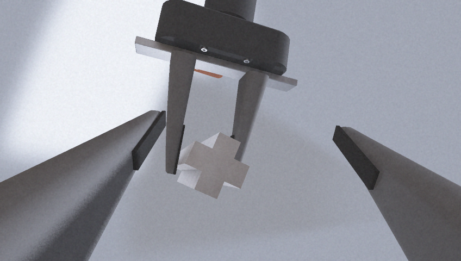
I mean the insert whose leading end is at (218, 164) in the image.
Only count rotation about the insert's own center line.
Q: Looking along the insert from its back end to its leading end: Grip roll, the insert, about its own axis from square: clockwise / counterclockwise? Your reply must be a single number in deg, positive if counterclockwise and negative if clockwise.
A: 14.6
